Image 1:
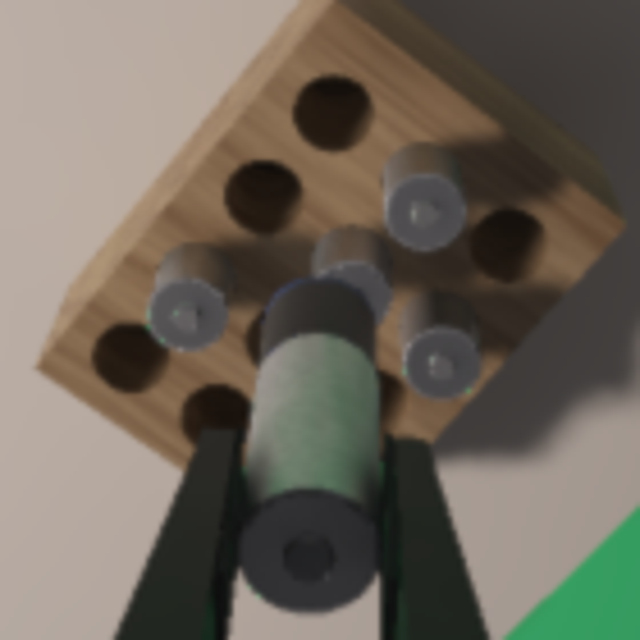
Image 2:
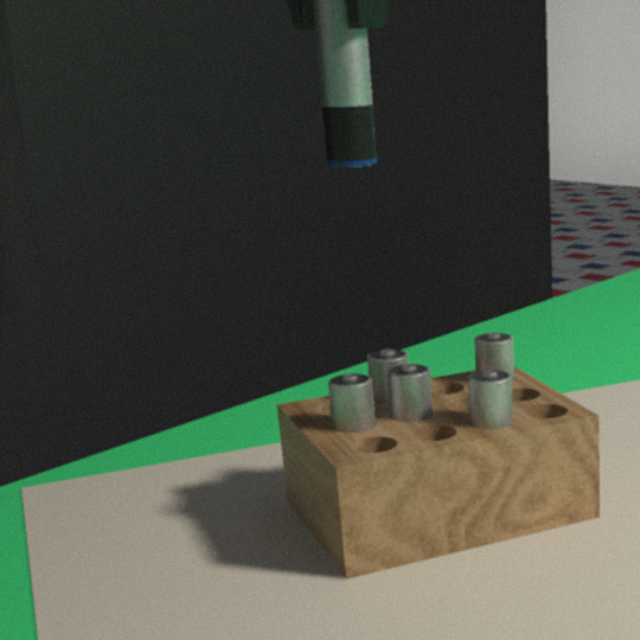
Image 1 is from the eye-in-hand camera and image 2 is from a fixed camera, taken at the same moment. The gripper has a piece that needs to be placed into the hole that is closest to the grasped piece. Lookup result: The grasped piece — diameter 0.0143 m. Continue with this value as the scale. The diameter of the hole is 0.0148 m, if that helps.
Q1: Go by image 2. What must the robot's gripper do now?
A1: It's lined up and straight, so guide it straight in.
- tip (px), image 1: [320, 326]
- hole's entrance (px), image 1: [333, 113]
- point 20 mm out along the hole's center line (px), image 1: [331, 150]
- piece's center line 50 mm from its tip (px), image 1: [309, 553]
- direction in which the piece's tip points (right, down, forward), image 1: [-0.01, -0.27, 0.96]
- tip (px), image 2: [352, 164]
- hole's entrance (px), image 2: [374, 444]
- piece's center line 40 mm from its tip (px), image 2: [340, 18]
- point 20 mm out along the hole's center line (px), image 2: [369, 384]
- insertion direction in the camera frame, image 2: [0.03, 0.94, 0.35]
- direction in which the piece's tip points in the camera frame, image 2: [0.03, 0.94, 0.34]
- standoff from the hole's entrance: 0.088 m
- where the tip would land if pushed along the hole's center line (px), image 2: [374, 444]
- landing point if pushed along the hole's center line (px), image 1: [333, 113]
